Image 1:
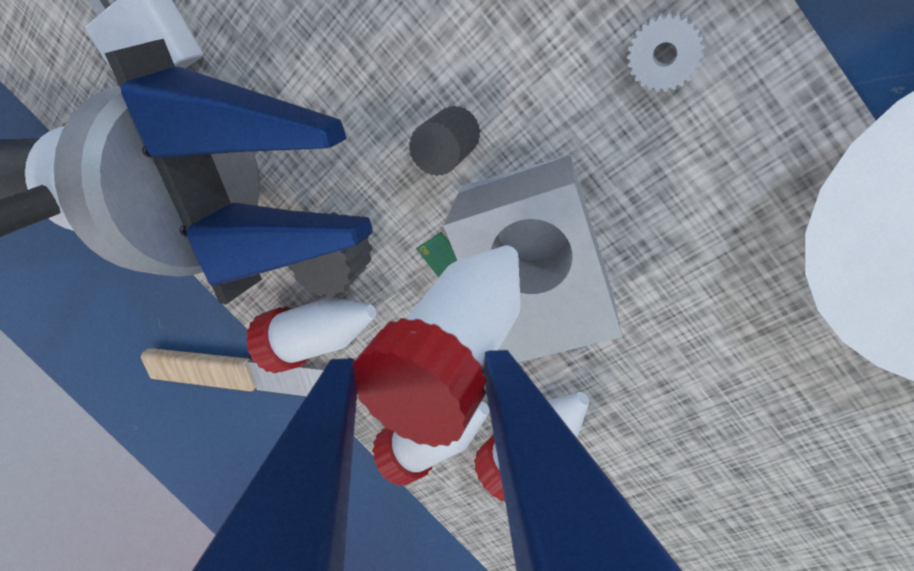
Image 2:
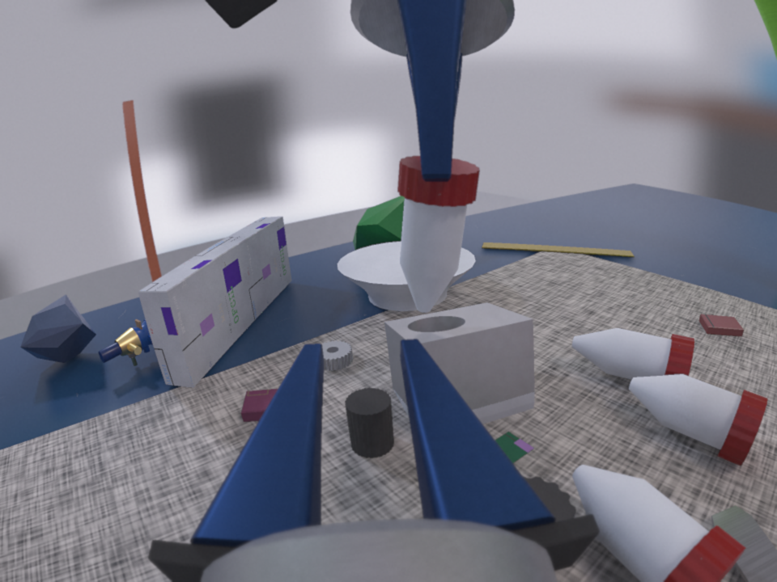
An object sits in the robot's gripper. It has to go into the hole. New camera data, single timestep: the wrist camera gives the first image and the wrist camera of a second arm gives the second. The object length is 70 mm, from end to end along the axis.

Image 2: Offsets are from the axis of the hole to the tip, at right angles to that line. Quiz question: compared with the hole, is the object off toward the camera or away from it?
Toward it

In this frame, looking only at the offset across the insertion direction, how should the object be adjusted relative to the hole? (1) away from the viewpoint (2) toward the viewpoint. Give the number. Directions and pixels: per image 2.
1

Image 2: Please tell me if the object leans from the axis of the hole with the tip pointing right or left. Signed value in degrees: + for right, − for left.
-11

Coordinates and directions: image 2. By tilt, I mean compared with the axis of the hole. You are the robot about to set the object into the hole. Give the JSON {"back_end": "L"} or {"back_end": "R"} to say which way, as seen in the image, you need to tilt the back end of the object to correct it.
{"back_end": "L"}

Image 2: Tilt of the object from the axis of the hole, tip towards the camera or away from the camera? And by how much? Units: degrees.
19 degrees away
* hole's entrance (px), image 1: (530, 257)
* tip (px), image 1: (508, 254)
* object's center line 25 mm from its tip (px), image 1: (478, 297)
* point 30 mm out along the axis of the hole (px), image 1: (528, 296)
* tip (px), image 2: (423, 308)
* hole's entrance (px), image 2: (436, 323)
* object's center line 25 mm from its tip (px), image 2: (429, 262)
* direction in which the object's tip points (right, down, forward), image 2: [-0.06, 0.87, 0.49]
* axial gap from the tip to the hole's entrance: 0.0100 m
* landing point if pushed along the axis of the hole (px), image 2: (425, 328)
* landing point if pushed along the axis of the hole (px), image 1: (510, 243)

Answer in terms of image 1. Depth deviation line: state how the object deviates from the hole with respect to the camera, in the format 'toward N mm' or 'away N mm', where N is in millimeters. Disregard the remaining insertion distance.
toward 4.8 mm

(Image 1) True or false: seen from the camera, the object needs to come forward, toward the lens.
False

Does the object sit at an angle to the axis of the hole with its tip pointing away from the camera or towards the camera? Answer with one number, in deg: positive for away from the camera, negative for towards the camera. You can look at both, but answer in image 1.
-13

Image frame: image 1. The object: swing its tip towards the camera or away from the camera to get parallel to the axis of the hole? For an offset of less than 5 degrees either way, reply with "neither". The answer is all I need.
away
